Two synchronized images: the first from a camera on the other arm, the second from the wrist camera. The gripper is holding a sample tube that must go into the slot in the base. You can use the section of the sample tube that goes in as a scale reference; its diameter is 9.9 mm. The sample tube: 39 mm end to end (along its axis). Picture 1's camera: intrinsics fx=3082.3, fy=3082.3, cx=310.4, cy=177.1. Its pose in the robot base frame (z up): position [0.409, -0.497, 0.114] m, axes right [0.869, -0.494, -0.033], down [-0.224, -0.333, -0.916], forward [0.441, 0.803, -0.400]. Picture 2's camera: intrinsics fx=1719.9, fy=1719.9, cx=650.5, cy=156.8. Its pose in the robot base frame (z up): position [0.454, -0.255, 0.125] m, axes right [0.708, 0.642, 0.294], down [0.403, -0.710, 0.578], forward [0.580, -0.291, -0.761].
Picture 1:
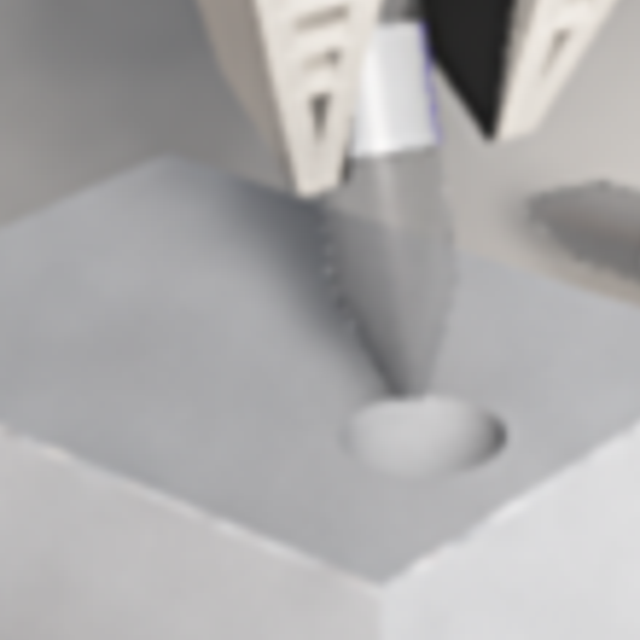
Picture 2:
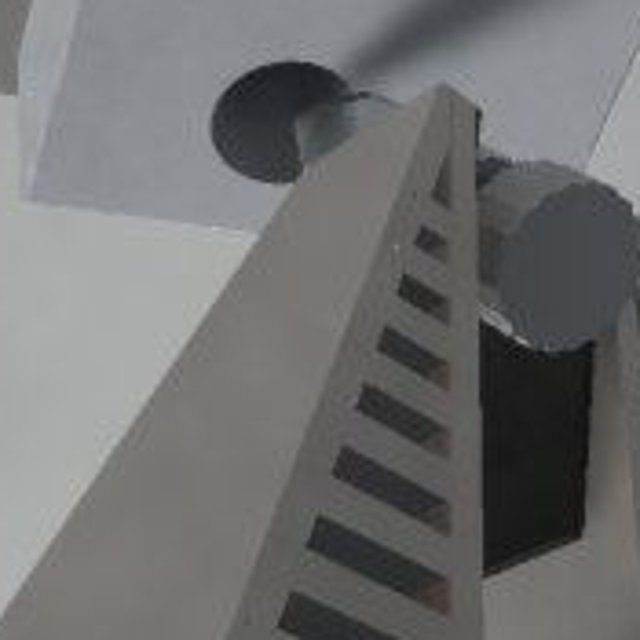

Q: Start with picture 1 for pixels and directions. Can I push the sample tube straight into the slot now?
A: Not yet. Swing the sample tube's tail end 7 deg right and 25 deg closer to the camera, pivoting on its leading end. Shift the sample tube 1.9 mm closer to the camera. Then slide it straight in.
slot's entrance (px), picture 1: (422, 435)
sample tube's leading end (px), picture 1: (412, 398)
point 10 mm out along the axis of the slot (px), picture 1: (420, 319)
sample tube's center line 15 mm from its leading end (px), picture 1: (384, 206)
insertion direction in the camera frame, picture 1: [0.03, 0.92, 0.40]
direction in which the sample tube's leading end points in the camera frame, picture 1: [0.14, 0.99, -0.02]
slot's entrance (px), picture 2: (286, 124)
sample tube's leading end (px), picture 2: (307, 123)
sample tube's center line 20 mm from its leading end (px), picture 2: (428, 189)
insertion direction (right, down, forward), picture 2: [-0.29, -0.58, 0.76]
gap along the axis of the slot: 2.3 mm
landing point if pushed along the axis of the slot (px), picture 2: (304, 108)
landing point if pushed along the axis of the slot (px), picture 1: (412, 424)

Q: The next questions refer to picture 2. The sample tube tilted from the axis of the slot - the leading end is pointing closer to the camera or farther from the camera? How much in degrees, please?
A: 13 deg farther
